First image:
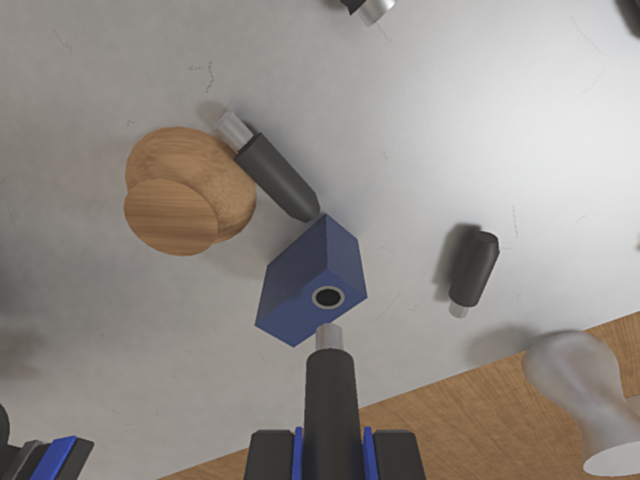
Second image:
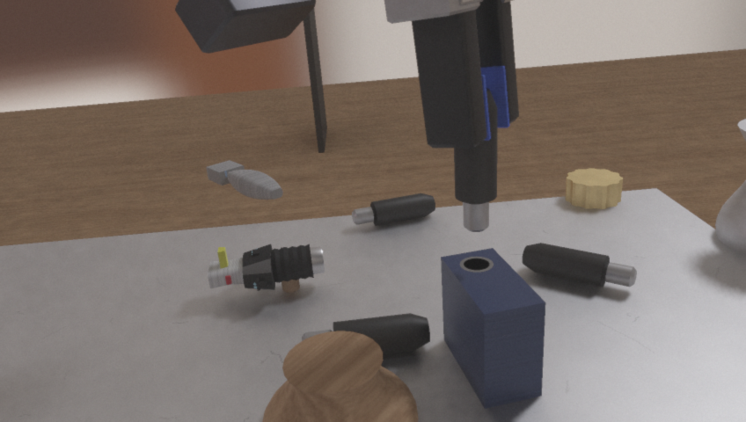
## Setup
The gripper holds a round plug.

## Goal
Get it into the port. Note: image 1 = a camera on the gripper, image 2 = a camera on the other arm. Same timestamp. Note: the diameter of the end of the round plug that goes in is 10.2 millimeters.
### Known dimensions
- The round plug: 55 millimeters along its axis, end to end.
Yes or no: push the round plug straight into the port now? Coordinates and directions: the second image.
Yes. It's lined up and straight, so push it straight in.
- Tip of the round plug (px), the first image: (329, 329)
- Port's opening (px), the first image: (328, 297)
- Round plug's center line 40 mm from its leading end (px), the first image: (332, 449)
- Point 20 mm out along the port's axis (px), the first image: (329, 337)
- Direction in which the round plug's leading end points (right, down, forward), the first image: [0.00, -0.58, 0.81]
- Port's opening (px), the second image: (476, 264)
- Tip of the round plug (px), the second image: (476, 228)
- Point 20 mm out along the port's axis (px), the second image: (476, 219)
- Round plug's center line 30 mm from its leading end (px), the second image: (475, 156)
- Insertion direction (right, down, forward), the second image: [0.08, 0.92, 0.38]
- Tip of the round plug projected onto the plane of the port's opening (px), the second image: (476, 264)
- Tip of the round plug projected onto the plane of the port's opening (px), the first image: (328, 297)
